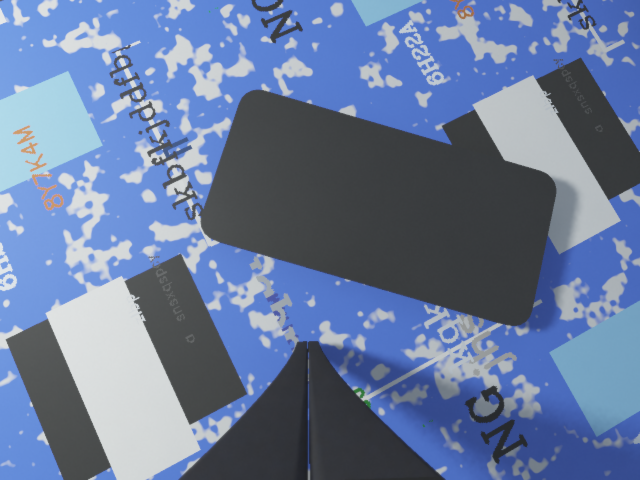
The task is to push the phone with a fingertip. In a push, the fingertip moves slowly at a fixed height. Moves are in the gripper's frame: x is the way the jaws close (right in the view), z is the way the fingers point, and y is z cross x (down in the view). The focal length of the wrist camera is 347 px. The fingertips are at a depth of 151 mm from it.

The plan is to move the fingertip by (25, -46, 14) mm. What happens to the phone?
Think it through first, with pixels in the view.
The push goes from (307, 344) to (362, 235).
In the view, it goes mostly up.
The center of mass is at (380, 206).
The push's line passes through the center of mass.
Pushing up, through the center of mass, slides it with almost no turn.
Answer: It slides along with almost no turn.

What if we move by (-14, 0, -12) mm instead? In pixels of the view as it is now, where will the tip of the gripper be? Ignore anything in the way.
(272, 360)

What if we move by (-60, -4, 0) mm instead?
(165, 338)
